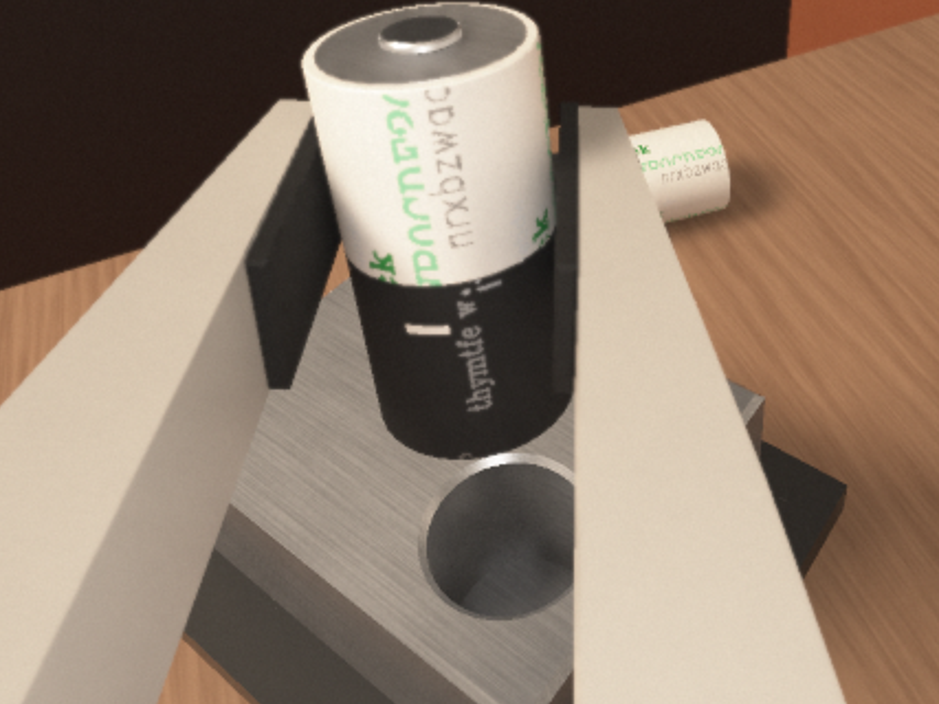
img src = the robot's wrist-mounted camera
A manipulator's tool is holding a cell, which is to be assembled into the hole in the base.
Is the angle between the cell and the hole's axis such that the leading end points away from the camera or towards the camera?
towards
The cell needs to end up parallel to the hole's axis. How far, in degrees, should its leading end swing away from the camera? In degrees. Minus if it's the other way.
10
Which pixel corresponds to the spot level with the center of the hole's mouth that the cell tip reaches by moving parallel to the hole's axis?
(508, 550)
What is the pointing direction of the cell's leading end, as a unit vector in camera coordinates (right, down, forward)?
[0.07, 0.89, 0.45]
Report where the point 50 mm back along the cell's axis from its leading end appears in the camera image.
(421, 40)
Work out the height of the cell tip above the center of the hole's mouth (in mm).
39.3 mm
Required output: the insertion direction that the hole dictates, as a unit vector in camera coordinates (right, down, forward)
[0.05, 0.80, 0.60]
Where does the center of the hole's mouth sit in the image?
(508, 530)
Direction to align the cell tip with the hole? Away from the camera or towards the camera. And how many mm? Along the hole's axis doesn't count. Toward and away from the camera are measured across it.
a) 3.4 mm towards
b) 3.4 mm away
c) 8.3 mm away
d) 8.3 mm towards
b
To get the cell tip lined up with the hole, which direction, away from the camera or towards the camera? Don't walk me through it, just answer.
away
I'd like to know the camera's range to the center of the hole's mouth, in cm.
16.9 cm
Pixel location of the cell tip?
(478, 389)
